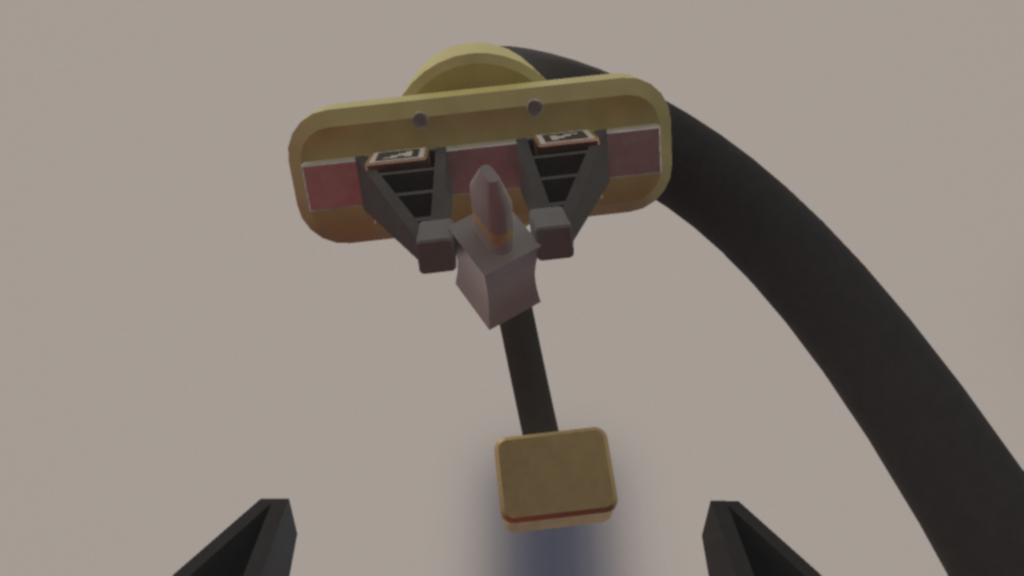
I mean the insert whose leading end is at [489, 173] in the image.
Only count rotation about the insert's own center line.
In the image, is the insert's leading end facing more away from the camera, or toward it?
toward
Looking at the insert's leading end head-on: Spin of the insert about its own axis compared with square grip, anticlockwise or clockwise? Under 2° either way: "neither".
anticlockwise
